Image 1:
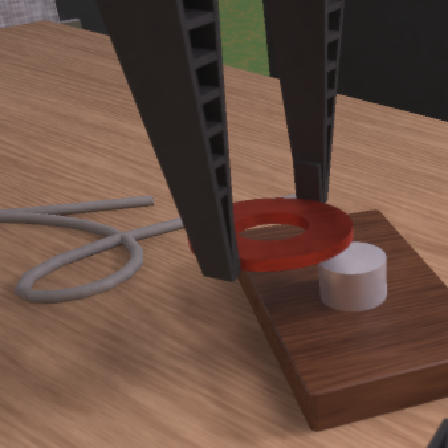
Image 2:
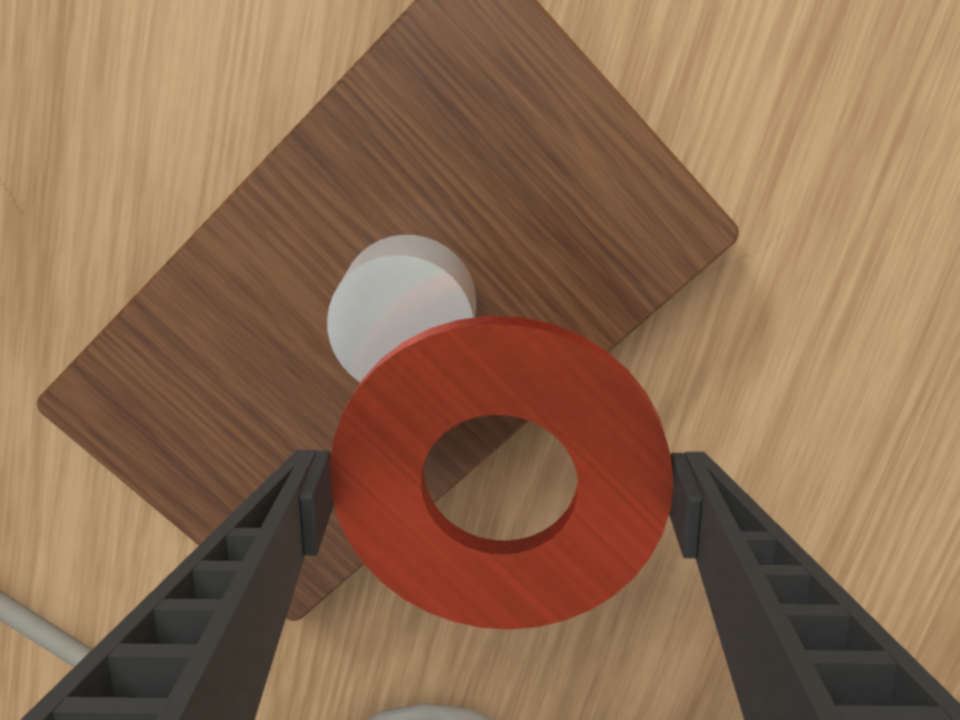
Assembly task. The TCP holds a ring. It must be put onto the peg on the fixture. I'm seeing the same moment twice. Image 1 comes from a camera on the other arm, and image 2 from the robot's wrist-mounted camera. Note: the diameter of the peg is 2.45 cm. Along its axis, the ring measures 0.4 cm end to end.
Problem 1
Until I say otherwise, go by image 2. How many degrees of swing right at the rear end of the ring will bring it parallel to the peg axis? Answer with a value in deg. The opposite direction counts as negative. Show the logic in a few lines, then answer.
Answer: Leading end at (500, 473)
10 mm back along its center line: (496, 504)
If it were straight, that would be at (500, 502)
The difference has a component of 3.7 px left
At about 6.52 px/mm, that's 3.7 / 6.52 = 0.6 mm
Its rear end leans asin(0.6 / 10) = 3° that way, so its leading end points right
Answer: 3
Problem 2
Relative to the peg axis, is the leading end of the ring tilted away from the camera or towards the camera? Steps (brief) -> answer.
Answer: If it were straight, the ring would be seen about 26° from end-on
It's seen about 28° from end-on
Its rear end leans 28 - 26 = 2° away from the camera, so its leading end points towards the camera
Answer: towards
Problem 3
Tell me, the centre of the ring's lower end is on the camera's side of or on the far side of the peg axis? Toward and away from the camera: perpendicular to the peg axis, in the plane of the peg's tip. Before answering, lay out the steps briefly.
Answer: Image 2: leading end at (500, 473), peg at (400, 326)
Image 1: leading end at (272, 237), peg at (352, 257)
Let g be the gap along the axis, d the offset away from image 2's camera, and s the offset to the right in image 2
s ≈ 19.5 mm
In image 2 it looks 17.8 mm out along the axis: 0.32 g + 0.93 d - 0.18 s = 17.8
In image 1 it looks 7.3 mm out along the axis: 0.88 g + 0.26 d - 0.39 s = 7.3
Solving: g = 11.3 mm, d = 19.0 mm
Answer: far side
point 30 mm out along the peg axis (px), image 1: (348, 178)
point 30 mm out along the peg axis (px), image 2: (379, 393)
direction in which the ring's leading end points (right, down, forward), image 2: [0.08, -0.36, 0.93]
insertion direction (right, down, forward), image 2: [0.02, -0.34, 0.94]
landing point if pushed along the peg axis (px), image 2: (500, 444)
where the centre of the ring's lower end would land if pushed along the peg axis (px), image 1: (275, 267)
